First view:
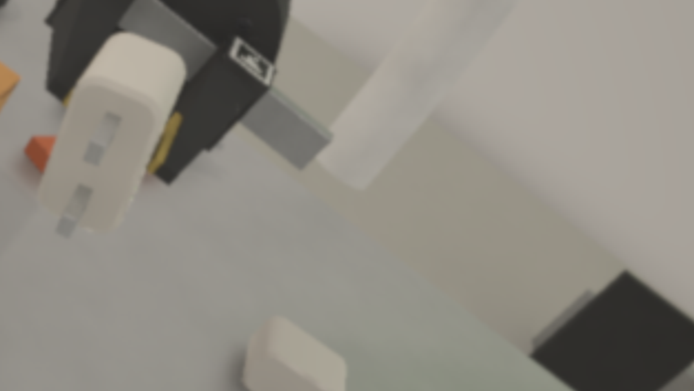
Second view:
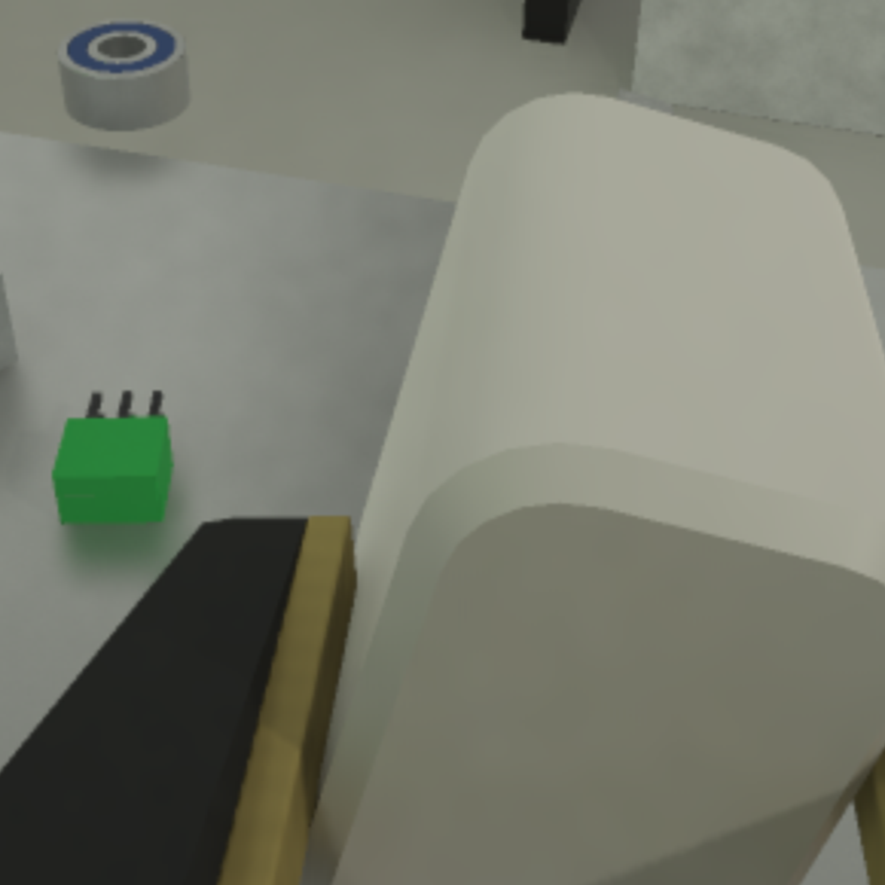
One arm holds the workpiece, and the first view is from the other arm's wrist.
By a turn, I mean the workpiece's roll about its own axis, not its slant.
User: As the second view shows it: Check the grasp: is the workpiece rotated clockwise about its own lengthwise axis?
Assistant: yes
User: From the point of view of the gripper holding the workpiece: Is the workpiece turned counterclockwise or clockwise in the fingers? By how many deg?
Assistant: 17° clockwise
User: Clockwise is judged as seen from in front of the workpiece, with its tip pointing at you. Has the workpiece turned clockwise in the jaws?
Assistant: no
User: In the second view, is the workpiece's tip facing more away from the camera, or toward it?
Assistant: away
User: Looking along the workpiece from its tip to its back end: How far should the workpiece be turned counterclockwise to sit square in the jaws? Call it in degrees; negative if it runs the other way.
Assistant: -17
